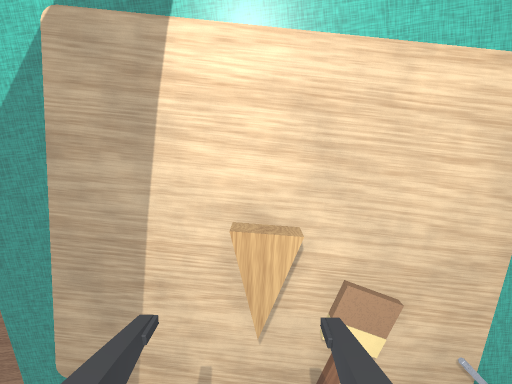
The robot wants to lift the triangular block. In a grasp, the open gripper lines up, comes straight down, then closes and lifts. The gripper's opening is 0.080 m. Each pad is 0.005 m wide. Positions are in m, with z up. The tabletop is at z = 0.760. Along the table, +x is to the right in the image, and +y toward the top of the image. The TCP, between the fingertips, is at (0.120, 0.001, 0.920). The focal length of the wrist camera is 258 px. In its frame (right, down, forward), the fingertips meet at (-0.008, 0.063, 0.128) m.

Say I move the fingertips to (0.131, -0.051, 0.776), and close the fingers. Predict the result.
It's held firmly, and lifts cleanly.

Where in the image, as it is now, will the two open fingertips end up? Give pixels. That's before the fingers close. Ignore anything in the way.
(223, 273) and (298, 274)
